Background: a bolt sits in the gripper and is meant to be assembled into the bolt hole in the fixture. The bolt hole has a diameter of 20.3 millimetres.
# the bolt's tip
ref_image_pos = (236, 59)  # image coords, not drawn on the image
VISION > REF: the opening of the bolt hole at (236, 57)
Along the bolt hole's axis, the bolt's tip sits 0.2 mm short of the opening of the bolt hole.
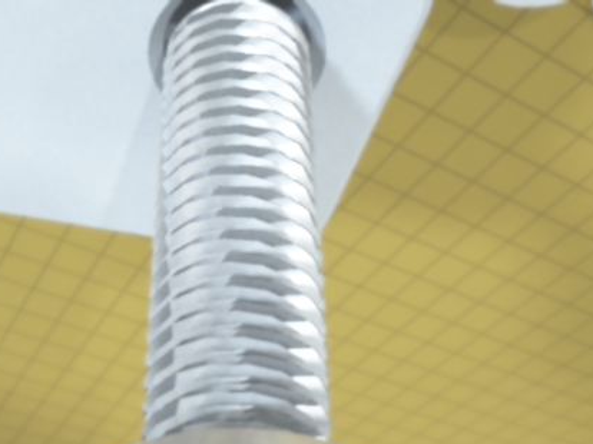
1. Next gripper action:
It's lined up and straight, so guide it straight in.

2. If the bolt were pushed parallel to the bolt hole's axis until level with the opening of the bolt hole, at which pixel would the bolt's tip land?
(236, 58)

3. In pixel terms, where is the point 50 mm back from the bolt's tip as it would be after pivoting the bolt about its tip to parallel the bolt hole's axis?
(238, 362)

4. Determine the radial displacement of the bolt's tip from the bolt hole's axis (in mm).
0.1 mm

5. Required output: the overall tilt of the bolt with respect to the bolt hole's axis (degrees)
0°
